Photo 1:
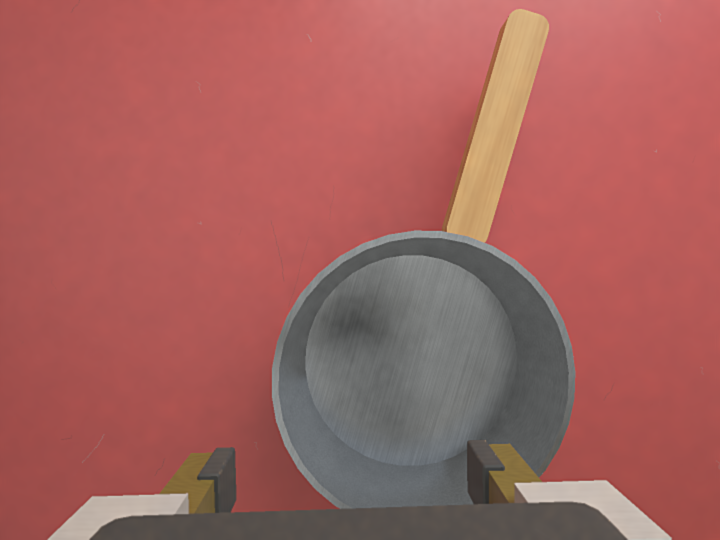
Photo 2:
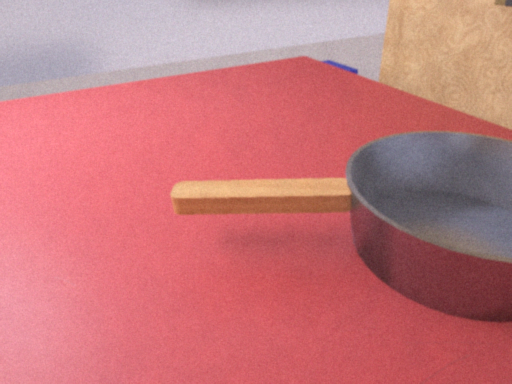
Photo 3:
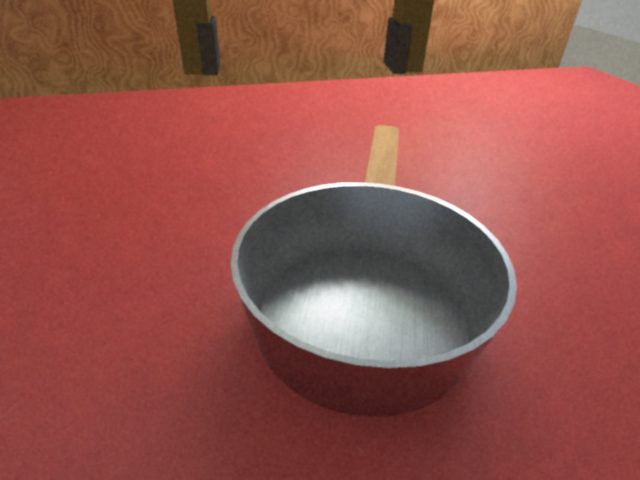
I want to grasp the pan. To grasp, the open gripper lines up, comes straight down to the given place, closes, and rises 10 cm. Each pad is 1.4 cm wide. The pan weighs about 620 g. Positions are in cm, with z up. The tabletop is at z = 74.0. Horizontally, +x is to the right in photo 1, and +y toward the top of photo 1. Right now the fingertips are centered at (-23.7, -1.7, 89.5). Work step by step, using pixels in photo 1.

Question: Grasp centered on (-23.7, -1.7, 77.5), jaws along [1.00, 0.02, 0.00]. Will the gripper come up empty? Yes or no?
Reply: Open fingertips: (285, 375) and (413, 371)
Their height above the table: 3.5 cm
Way in: a finger hits the pan at (278, 369).
Answer: Yes
